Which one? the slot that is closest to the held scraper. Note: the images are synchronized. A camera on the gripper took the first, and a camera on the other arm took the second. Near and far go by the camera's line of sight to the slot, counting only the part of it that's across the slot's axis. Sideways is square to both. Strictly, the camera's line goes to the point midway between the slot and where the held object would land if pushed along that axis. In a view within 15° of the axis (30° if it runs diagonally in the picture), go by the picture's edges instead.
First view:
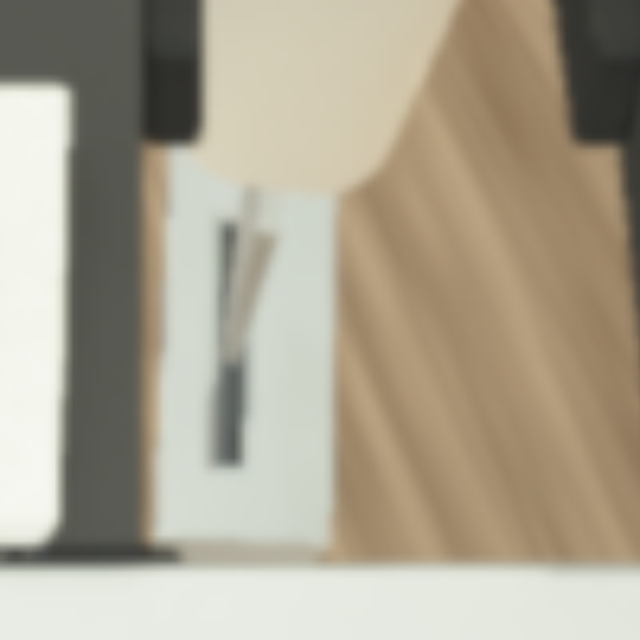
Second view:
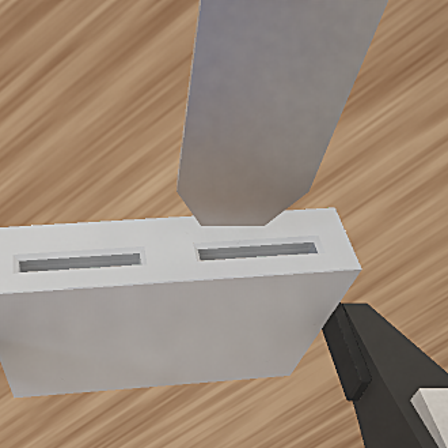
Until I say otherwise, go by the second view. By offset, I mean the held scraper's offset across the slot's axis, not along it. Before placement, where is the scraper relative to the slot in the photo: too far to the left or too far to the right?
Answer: It's too far to the left.

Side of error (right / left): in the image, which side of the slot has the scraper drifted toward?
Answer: Left

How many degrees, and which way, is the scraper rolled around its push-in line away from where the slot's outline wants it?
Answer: 5° clockwise.

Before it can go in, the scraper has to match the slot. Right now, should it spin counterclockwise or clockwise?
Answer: counterclockwise

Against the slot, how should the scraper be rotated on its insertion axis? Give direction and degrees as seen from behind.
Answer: Anticlockwise 5°

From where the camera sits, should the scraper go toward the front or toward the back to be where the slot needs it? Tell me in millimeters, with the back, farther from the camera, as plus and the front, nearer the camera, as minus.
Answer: +3 mm
